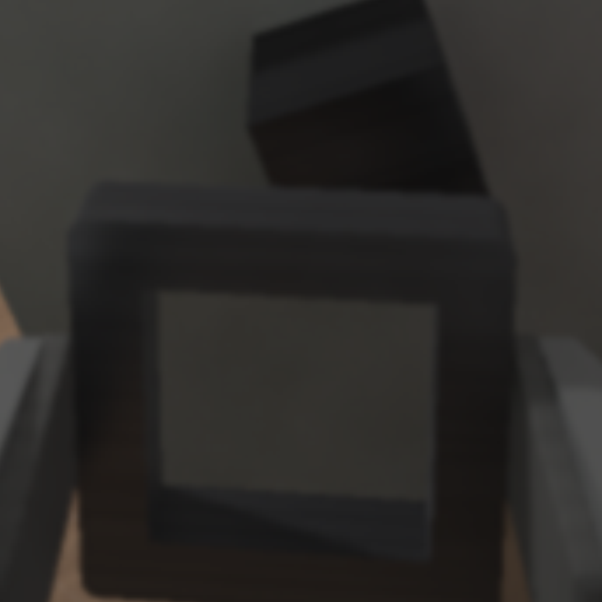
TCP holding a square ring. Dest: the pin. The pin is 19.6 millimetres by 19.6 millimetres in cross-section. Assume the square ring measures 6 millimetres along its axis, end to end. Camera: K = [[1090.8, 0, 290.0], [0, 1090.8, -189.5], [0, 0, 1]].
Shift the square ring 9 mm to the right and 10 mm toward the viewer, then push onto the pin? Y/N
No. Swing the square ring's back end 4° to the right and 4° away from the viewer, pivoting on its leading end. Turn it 20° anticlockwise, as seen from its back end. Then make that move, and push it straight on.
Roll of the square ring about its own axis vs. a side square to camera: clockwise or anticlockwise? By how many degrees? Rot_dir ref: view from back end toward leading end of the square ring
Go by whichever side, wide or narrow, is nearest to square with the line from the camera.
5° anticlockwise
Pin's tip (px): (376, 181)
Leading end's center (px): (293, 374)
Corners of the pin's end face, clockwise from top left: (245, 126), (442, 62), (503, 235), (313, 294)
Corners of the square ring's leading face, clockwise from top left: (86, 177), (508, 196), (493, 563), (98, 536)
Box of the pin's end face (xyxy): [245, 62, 503, 294]
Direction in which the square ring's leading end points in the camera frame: [0.08, -0.18, 0.98]
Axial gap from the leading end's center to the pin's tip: 12 mm
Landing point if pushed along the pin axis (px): (293, 280)
